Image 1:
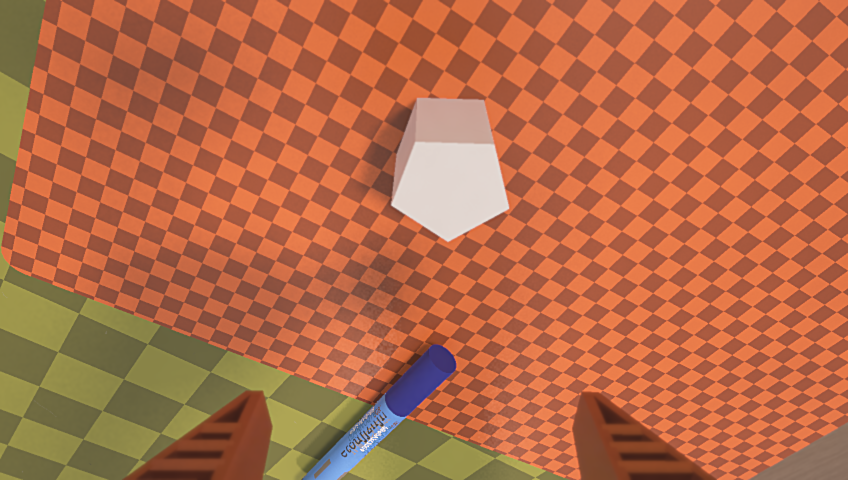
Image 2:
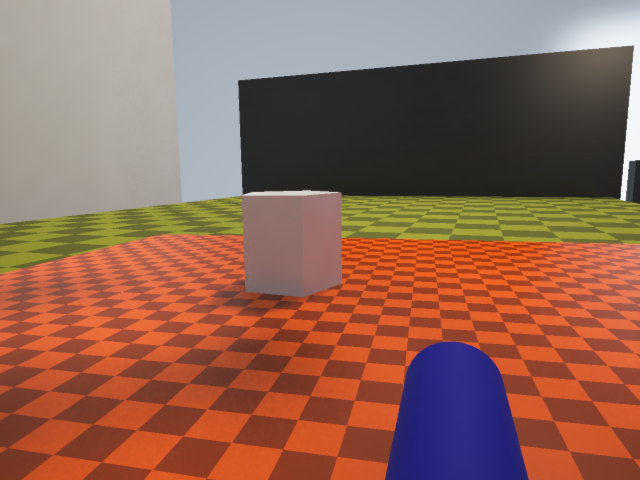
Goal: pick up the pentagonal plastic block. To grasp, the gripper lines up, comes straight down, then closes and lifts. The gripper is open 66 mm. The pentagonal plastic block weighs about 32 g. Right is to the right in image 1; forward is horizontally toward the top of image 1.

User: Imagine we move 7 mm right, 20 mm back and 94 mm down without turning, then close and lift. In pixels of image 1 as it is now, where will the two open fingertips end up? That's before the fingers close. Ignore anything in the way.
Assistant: (356, 234) and (530, 235)

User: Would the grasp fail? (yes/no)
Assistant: yes

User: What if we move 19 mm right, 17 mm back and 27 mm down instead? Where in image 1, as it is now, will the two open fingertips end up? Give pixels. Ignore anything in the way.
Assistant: (370, 367) and (612, 368)

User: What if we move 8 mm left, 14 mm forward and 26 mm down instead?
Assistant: (251, 278) and (527, 279)

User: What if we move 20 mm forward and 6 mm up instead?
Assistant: (241, 370) and (602, 371)
